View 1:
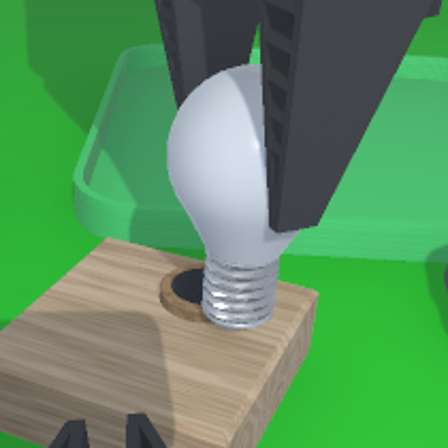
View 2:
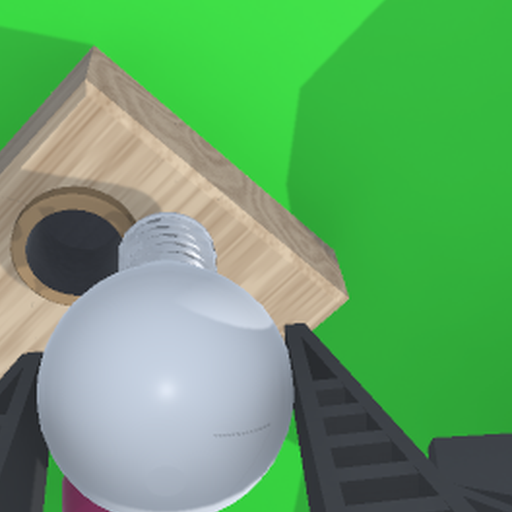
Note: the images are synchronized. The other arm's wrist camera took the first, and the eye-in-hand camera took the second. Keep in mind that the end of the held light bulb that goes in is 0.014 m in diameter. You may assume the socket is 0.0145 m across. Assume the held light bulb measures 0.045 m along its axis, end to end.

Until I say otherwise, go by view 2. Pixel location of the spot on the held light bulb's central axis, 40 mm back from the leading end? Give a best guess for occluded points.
(166, 443)
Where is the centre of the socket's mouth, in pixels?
(75, 253)
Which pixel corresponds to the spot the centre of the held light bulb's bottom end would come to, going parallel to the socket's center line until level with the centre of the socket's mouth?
(168, 244)
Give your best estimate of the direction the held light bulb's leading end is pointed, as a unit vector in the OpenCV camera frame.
[-0.06, -0.50, 0.86]
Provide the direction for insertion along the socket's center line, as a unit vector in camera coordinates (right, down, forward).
[-0.06, -0.50, 0.86]
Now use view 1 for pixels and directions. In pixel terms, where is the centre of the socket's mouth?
(205, 286)
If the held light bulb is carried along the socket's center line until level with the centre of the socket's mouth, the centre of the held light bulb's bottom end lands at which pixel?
(236, 320)
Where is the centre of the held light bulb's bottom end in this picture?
(237, 310)
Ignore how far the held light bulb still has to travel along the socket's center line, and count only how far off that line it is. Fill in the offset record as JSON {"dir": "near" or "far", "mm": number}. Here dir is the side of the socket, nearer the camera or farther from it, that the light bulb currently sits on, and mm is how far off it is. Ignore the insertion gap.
{"dir": "near", "mm": 11.8}
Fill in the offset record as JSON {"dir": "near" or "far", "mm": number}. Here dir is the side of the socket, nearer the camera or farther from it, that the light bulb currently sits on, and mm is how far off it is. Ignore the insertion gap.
{"dir": "near", "mm": 11.8}
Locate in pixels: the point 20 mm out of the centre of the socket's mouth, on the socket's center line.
(211, 196)
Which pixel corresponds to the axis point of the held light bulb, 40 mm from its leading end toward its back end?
(257, 103)
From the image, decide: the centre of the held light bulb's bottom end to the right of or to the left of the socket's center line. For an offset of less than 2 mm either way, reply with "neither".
right
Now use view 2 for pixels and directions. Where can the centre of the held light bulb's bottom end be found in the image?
(168, 252)
